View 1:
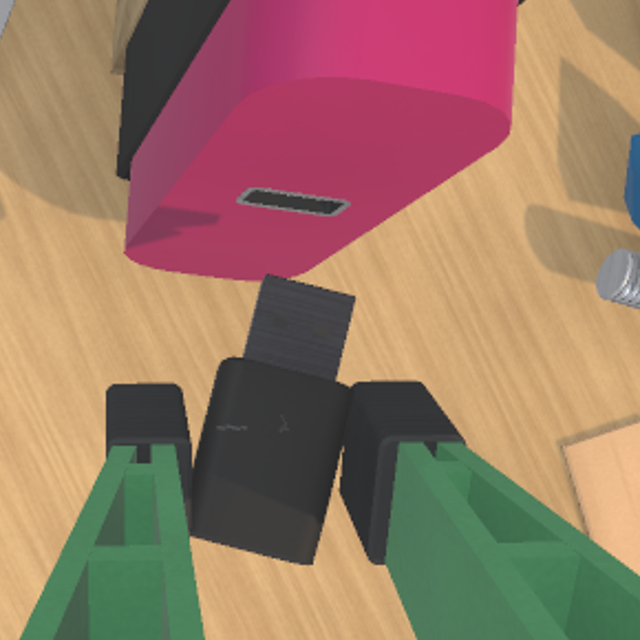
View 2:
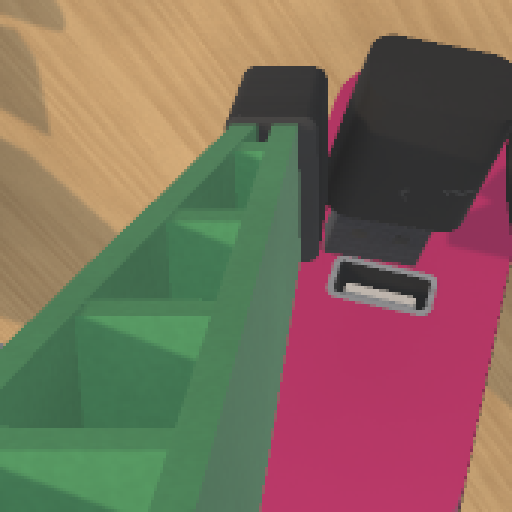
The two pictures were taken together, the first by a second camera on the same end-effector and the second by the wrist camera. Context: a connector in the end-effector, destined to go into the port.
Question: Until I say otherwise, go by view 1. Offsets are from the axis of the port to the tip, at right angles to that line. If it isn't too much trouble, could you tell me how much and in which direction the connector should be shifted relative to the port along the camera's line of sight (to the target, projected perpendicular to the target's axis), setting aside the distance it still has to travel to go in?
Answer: 2 mm away from the camera
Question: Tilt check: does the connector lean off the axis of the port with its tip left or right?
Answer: right
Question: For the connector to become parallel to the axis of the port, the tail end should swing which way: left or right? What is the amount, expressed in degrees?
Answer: right, 10°
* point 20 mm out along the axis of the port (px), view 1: (282, 350)
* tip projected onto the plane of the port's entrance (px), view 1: (314, 198)
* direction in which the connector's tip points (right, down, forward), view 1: [0.25, -0.96, 0.09]
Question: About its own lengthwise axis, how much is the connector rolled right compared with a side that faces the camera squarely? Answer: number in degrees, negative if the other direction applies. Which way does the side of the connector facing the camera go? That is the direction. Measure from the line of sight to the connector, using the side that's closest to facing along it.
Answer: +6
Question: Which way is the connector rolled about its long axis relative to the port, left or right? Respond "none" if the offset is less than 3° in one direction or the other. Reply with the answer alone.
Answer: left
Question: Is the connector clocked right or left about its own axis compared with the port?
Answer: left
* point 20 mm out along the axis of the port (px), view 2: (394, 197)
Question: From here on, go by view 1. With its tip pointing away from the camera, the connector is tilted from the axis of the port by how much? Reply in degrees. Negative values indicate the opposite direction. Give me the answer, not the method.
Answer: +3
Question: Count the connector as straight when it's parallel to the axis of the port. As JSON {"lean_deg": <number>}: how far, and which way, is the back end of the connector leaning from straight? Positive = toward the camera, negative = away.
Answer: {"lean_deg": 3}
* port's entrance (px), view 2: (382, 285)
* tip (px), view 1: (308, 289)
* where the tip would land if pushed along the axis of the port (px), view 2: (363, 297)
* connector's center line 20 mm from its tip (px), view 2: (411, 155)
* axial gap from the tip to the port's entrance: 12 mm
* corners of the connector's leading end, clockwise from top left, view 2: (325, 223), (415, 238), (415, 267), (323, 253)
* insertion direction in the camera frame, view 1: [0.08, -0.99, 0.07]
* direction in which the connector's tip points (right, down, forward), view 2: [-0.28, 0.58, 0.76]
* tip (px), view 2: (370, 245)
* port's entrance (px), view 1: (293, 202)
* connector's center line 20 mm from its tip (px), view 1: (271, 436)
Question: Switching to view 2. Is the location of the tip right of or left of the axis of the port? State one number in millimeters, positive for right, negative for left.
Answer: -2
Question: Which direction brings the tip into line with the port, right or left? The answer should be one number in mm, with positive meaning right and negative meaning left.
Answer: +2
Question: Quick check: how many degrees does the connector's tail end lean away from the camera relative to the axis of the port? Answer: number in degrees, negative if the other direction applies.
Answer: -1
